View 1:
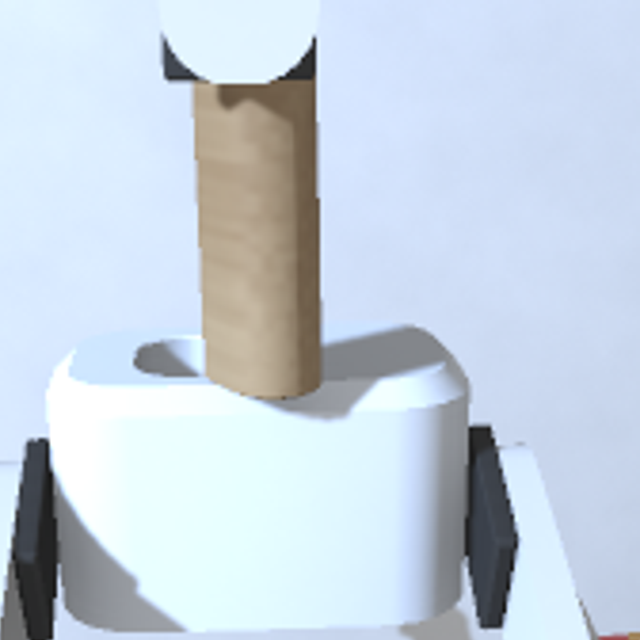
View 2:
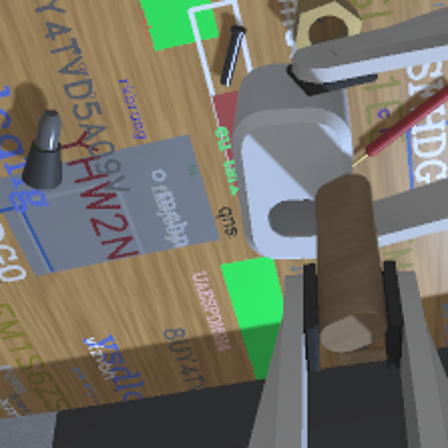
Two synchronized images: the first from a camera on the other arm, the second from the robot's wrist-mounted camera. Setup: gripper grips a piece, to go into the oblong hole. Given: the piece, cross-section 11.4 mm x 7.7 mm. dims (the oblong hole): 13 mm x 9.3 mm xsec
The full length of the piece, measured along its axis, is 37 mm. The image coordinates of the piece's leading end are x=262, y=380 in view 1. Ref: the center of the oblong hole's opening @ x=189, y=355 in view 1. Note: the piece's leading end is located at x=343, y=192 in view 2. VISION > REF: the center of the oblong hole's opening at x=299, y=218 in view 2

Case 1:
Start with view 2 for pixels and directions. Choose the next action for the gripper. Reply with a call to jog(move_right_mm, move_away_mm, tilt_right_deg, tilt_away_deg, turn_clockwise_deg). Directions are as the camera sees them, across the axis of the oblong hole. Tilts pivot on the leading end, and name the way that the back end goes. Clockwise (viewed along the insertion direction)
jog(-8.8, 6.2, 0, 0, 28)
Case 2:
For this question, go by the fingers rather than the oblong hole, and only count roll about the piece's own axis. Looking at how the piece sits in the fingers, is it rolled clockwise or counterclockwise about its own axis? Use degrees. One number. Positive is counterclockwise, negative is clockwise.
+28
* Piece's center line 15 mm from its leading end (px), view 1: x=256, y=199
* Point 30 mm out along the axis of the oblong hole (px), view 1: x=173, y=11
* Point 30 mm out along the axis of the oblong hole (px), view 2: x=298, y=327
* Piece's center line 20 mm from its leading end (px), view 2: x=348, y=260
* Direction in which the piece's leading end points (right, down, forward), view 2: [0.04, -0.71, 0.70]
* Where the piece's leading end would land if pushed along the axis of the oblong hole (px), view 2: x=343, y=192
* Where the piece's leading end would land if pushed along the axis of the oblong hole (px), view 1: x=262, y=382
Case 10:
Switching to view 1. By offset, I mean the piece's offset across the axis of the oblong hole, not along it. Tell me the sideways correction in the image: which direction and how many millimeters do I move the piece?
Left, 6.1 mm
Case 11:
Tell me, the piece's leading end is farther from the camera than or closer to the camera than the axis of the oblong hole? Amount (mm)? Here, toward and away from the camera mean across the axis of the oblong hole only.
8.9 mm closer
